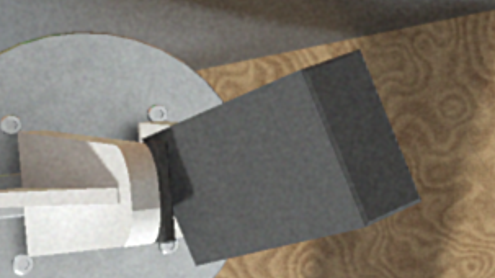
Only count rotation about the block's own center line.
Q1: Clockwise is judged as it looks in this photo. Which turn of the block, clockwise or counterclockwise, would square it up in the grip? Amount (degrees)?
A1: Clockwise, 15.9°
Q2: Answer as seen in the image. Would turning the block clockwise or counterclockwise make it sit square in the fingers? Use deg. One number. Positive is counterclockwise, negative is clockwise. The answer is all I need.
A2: -15.9
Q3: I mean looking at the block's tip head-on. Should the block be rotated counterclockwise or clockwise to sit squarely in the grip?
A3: Clockwise
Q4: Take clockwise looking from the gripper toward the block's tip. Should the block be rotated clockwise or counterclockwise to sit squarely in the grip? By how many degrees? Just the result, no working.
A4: Counterclockwise, 15.9°
